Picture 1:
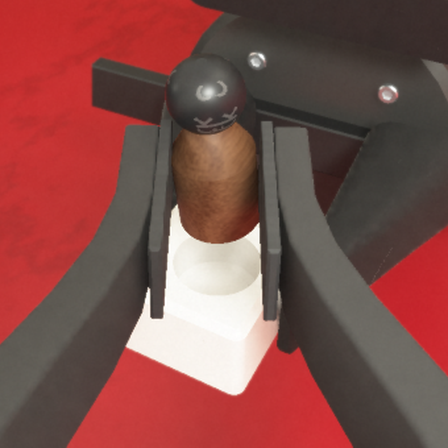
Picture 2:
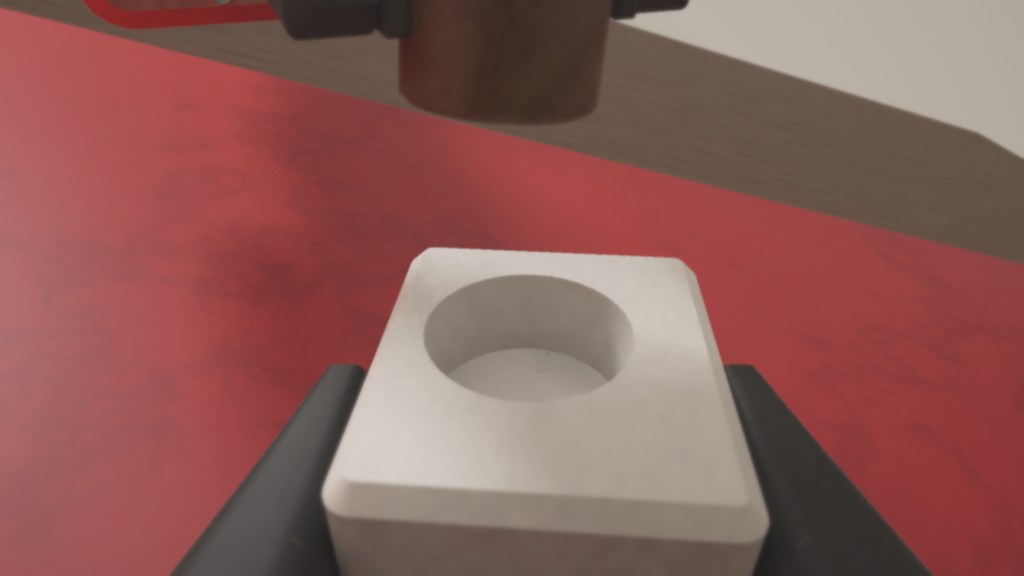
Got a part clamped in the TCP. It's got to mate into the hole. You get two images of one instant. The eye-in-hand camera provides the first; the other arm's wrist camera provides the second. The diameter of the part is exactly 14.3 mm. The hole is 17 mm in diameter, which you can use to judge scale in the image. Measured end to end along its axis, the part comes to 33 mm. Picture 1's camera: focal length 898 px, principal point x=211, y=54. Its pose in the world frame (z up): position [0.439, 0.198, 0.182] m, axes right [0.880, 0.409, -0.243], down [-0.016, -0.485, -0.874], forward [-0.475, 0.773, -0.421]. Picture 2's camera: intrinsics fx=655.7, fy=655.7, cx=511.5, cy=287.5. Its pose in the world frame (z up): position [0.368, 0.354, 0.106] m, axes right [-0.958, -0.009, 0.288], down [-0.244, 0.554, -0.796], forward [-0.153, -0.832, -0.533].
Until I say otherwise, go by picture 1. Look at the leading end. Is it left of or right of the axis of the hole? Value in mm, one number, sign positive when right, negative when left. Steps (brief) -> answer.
Leading end at x=220, y=214, hole at x=217, y=261
Gap along the axis ≈ 17.1 mm
Pushed straight in, it lands at x=219, y=283
Its miss has a component of 2.5 px right
Scale that way ≈ 5.33 px/mm
Offset = 2.5 / 5.33 = 0.5 mm
So: 0.5
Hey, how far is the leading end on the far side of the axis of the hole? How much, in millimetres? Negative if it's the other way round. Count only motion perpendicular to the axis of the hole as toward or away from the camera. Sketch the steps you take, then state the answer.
Picture 1: leading end at x=220, y=214, hole at x=217, y=261
Picture 2: leading end at x=498, y=101, hole at x=528, y=329
Let g be the gap along the axis, d the offset away from picture 1's camera, and s the offset to the right in picture 1
s ≈ 0.5 mm
In picture 1 it looks 8.0 mm out along the axis: 0.7 g + 0.72 d = 8.0
In picture 2 it looks 16.5 mm out along the axis: 0.8 g - 0.54 d - 0.25 s = 16.5
Solving: g = 17.1 mm, d = -5.5 mm
So: -5.5
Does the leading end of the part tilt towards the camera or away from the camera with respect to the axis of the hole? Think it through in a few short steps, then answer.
Leading end at x=220, y=214
30 mm back along its center line: x=203, y=79
If it were straight, that would be at x=223, y=72
The difference has a component of 6.1 px towards the camera
At about 3.61 px/mm, that's 6.1 / 3.61 = 1.7 mm
Its back end leans asin(1.7 / 30) = 3° that way, so its leading end points away from the camera
So: away
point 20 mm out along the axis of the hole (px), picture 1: x=218, y=181
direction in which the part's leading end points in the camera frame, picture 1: [0.09, 0.80, 0.59]
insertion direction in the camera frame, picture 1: [-0.01, 0.84, 0.54]
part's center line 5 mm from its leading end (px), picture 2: x=503, y=28
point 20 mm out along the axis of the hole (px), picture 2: x=535, y=79
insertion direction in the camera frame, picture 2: [-0.01, 0.84, 0.55]
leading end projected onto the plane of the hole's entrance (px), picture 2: x=499, y=296
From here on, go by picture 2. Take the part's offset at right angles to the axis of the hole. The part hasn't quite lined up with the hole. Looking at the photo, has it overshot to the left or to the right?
It has overshot to the left.
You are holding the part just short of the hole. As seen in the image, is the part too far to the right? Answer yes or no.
No
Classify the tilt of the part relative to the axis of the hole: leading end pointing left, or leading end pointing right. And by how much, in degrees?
4° left
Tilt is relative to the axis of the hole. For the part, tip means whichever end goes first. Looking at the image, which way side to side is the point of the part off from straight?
Left
